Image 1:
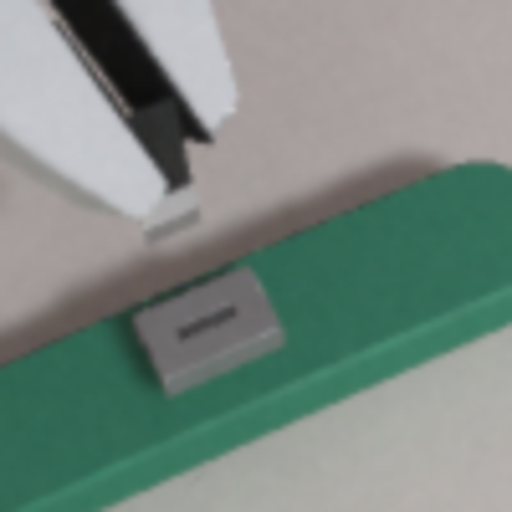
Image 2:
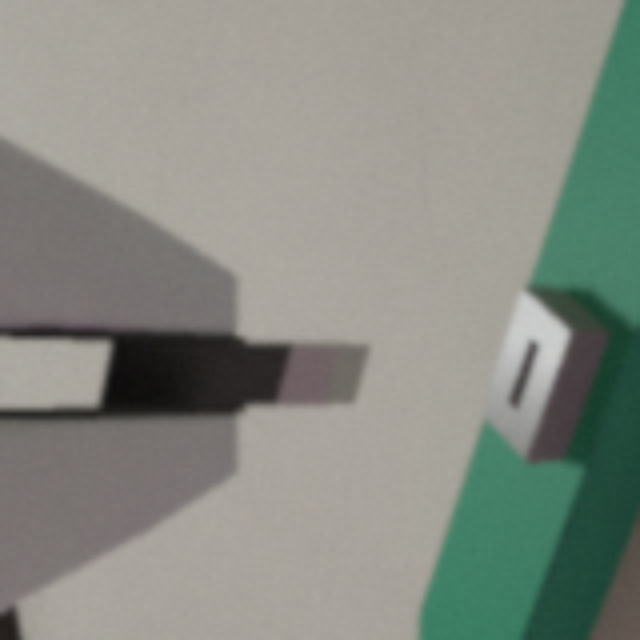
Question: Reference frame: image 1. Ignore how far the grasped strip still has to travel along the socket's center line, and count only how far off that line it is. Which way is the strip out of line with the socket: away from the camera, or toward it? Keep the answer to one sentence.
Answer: It is out of line away from the camera.
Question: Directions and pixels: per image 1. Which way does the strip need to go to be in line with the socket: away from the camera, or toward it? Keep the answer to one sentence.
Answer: It needs to go toward the camera.
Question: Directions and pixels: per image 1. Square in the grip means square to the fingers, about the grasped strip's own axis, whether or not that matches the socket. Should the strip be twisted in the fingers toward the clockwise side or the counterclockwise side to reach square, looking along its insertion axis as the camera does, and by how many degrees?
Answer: the counterclockwise side, 30.1 degrees
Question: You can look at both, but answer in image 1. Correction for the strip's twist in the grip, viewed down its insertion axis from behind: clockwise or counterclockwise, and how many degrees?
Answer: Counterclockwise 30.1°
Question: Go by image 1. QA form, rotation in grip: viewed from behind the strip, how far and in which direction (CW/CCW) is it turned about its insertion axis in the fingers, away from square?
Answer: 30.1° CW
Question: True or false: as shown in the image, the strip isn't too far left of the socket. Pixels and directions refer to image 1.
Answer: False
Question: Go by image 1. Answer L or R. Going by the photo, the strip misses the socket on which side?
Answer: L
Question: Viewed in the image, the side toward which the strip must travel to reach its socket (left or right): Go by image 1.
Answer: Right
